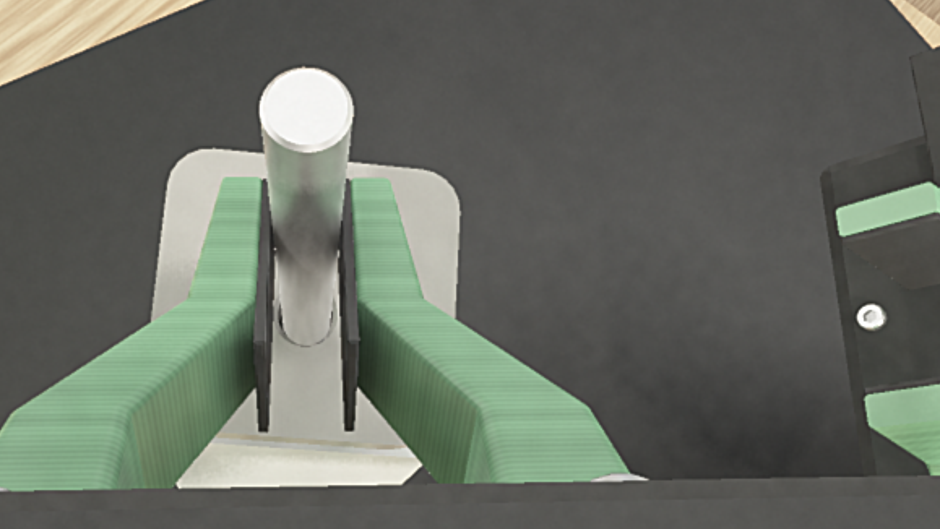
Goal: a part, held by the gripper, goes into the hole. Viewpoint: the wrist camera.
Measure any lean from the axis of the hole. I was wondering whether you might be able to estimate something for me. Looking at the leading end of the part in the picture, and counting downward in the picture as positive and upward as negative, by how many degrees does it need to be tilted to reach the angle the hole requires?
-4°
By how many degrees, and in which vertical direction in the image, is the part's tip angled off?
4° down
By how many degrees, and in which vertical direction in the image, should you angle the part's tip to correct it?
4° up
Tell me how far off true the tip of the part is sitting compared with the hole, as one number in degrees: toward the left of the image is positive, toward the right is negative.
-2°
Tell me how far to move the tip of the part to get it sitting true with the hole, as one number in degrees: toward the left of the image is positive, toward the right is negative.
2°
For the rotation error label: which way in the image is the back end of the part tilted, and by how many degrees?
Left, 2°
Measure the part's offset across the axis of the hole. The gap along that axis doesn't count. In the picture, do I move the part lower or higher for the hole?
Move it higher in the picture.
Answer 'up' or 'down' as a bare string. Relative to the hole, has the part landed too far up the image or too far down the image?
down
